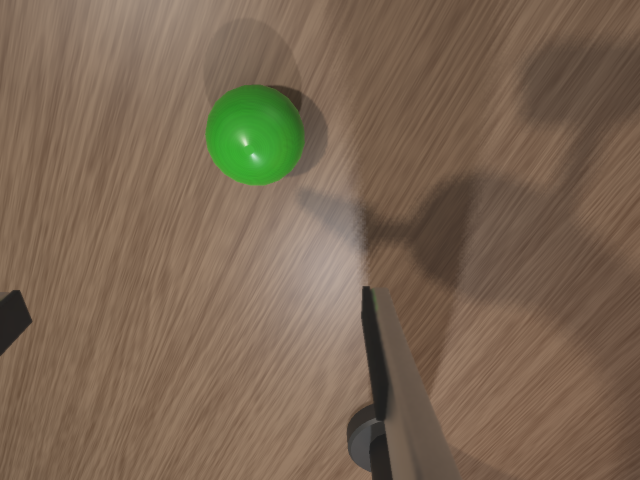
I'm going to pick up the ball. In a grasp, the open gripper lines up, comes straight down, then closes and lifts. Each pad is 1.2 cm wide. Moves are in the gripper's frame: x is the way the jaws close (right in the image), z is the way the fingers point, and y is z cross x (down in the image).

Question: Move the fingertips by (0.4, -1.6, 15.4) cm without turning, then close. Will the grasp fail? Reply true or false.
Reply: false

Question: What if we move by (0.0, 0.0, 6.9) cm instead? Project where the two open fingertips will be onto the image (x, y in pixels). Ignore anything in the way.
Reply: (121, 211) and (346, 208)

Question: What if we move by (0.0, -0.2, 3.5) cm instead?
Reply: (82, 245) and (352, 242)

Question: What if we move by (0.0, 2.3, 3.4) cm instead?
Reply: (98, 301) and (351, 298)
